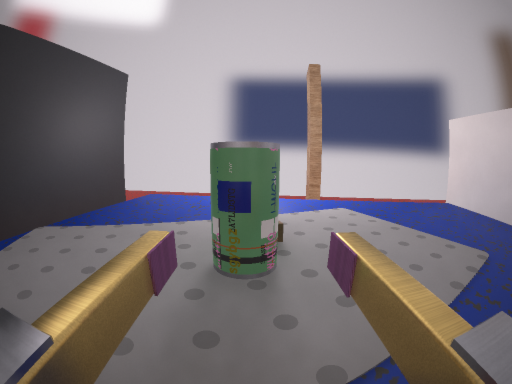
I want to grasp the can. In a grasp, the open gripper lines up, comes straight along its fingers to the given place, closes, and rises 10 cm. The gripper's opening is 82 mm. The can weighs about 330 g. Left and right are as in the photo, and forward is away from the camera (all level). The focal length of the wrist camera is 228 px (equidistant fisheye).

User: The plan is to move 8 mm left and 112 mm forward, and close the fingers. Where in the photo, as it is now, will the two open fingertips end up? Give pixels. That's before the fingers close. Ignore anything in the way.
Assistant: [205, 205] and [286, 206]

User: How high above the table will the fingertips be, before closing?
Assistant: 61 mm

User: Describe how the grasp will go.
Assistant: It's held firmly, and lifts cleanly.

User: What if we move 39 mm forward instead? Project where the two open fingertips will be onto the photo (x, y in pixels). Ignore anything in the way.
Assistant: [194, 227] and [312, 228]

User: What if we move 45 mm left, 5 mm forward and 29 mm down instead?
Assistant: [121, 280] and [244, 291]

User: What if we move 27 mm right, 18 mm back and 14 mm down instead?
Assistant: [220, 292] and [382, 283]

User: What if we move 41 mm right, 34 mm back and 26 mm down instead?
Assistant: [251, 334] and [412, 313]

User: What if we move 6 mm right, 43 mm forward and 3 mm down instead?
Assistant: [203, 230] and [318, 230]

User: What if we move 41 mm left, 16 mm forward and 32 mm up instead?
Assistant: [121, 185] and [252, 185]

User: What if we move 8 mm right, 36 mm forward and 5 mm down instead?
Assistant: [204, 236] and [324, 236]

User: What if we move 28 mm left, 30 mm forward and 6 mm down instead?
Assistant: [153, 237] and [273, 241]
